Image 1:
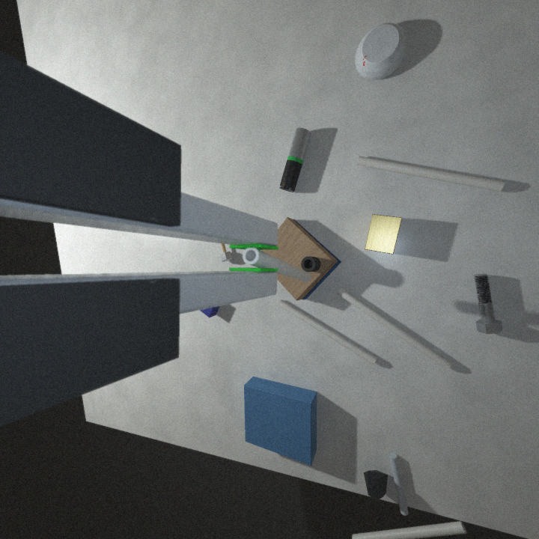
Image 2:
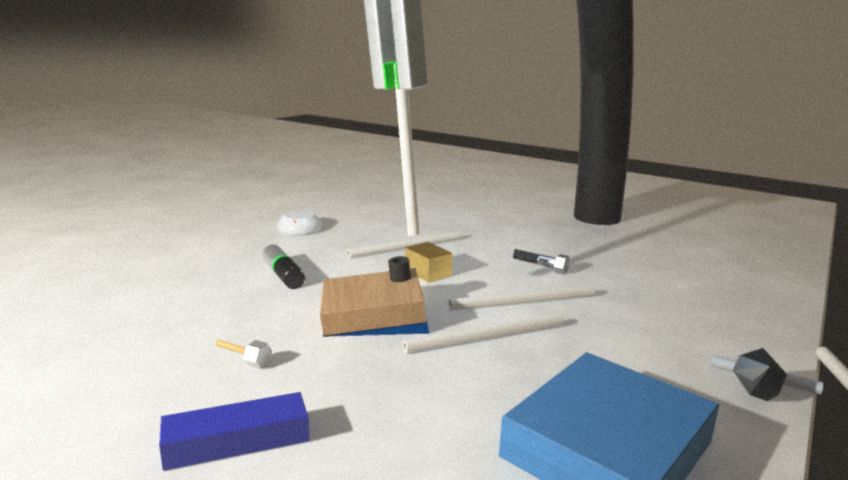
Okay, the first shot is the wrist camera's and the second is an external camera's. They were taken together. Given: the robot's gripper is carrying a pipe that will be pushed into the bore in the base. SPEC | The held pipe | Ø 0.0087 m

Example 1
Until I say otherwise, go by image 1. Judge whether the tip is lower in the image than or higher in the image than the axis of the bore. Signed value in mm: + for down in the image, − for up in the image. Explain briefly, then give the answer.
Tip at (306, 277), bore at (308, 264)
Gap along the axis ≈ 20.6 mm
Pushed straight in, it lands at (314, 276)
Its miss has a component of 12.8 px down in the image
Scale that way ≈ 0.99 px/mm
Offset = 12.8 / 0.99 = 12.9 mm
Answer: +12.9
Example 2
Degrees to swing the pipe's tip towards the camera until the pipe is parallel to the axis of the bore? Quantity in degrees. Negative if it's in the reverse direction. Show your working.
Tip at (306, 277)
50 mm back along its center line: (292, 271)
If it were straight, that would be at (282, 279)
The difference has a component of 9.7 px closer to the camera
At about 1.19 px/mm, that's 9.7 / 1.19 = 8.2 mm
Its tail end leans asin(8.2 / 50) = 9° that way, so its tip points farther from the camera
Answer: +9
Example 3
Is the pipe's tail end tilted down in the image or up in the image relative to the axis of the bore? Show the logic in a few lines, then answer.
Tip at (306, 277)
50 mm back along its center line: (292, 271)
If it were straight, that would be at (282, 279)
The difference has a component of 7.7 px up in the image
At about 1.32 px/mm, that's 7.7 / 1.32 = 5.8 mm
Its tail end leans asin(5.8 / 50) = 7° that way, so its tip points down in the image
Answer: Up
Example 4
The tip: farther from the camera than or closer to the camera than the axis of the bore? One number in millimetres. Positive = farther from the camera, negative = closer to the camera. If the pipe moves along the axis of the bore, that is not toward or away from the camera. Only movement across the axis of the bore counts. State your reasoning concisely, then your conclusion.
Image 1: tip at (306, 277), bore at (308, 264)
Image 2: tip at (413, 234), bore at (398, 259)
Let g be the gap along the axis, d the offset away from image 1's camera, and s the offset downward in image 1
s ≈ 13.0 mm
In image 1 it looks 1.3 mm out along the axis: 0.36 g + 0.93 d - 0.06 s = 1.3
In image 2 it looks 17.3 mm out along the axis: 0.93 g - 0.27 d - 0.25 s = 17.3
Solving: g = 20.4 mm, d = -5.7 mm
Answer: -5.7
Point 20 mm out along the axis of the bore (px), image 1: (300, 263)
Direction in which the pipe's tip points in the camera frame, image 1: [0.35, 0.11, 0.93]
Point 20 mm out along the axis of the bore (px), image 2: (395, 235)
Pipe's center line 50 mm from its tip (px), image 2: (408, 167)
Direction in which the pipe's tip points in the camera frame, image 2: [0.08, 0.99, 0.15]
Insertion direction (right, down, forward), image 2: [0.09, 0.93, 0.35]
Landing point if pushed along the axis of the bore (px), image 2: (416, 260)
